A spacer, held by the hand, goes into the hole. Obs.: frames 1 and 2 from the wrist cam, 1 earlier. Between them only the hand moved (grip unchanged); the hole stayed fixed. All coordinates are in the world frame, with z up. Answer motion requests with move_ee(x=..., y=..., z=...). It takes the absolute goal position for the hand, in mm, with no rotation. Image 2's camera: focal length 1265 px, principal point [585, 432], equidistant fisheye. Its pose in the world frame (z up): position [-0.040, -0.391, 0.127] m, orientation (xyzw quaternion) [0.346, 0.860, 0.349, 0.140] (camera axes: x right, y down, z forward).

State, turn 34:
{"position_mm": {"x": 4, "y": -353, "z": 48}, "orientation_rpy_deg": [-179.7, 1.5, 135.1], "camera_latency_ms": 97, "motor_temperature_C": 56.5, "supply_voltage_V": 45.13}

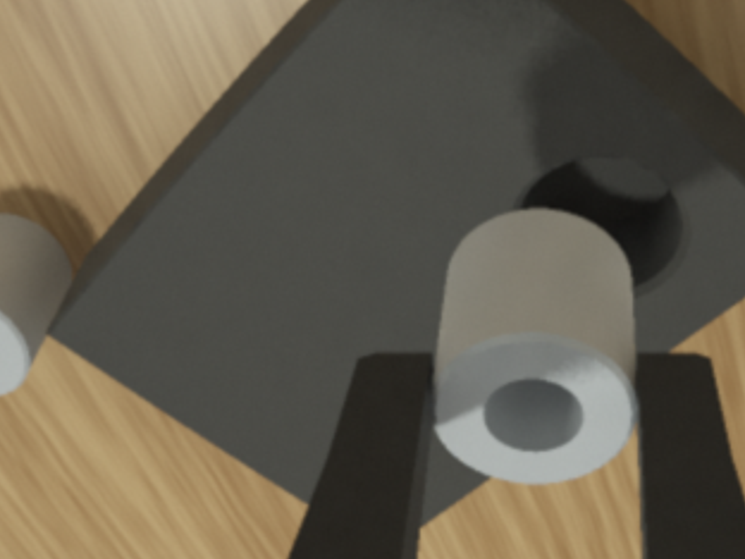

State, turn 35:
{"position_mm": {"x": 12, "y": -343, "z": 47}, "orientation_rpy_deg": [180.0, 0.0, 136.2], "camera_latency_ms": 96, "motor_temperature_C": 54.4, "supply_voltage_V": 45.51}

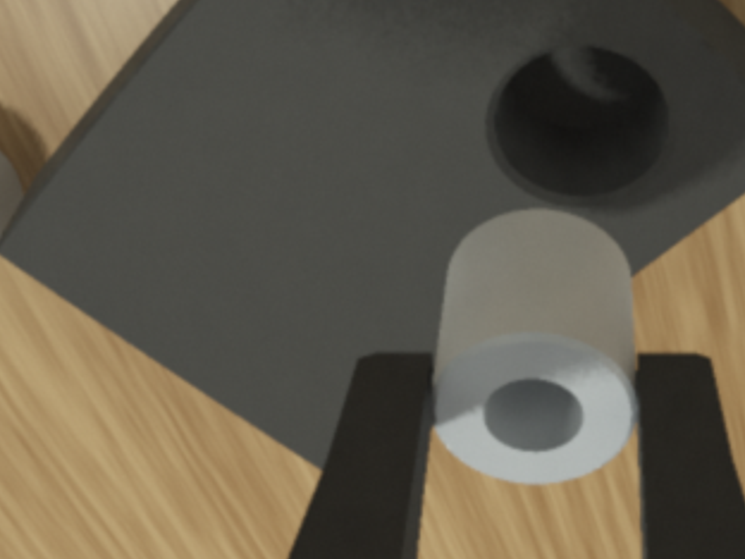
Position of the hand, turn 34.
{"x": 4, "y": -353, "z": 48}
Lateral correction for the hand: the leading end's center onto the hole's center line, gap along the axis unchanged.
move_ee(x=5, y=-345, z=47)
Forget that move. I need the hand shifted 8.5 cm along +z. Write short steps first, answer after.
Now at {"x": 12, "y": -343, "z": 47}
Move by {"x": 0, "y": 0, "z": 85}
x: 12 + 0 = 12
y: -343 + 0 = -343
z: 47 + 85 = 132
Answer: move_ee(x=12, y=-343, z=132)
